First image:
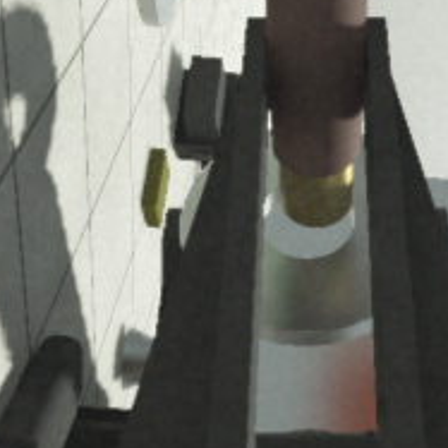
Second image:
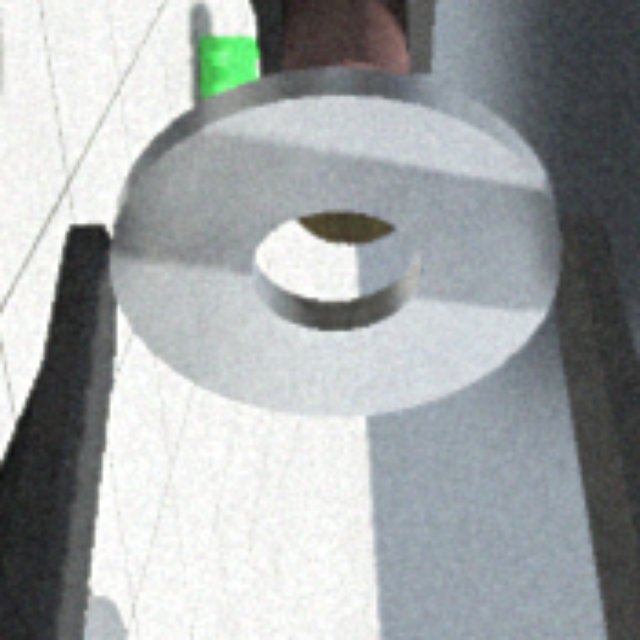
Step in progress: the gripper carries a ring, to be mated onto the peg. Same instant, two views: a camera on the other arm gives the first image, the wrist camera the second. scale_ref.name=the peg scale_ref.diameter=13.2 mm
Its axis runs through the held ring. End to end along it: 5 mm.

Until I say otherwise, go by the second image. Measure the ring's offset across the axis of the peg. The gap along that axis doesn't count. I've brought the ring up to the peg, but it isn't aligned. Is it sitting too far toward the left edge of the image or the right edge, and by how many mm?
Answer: The left edge, 1.7 mm
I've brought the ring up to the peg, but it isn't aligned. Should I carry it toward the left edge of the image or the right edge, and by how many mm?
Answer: The right edge, 1.7 mm
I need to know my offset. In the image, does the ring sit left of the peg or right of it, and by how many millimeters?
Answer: Left of it, 1.7 mm
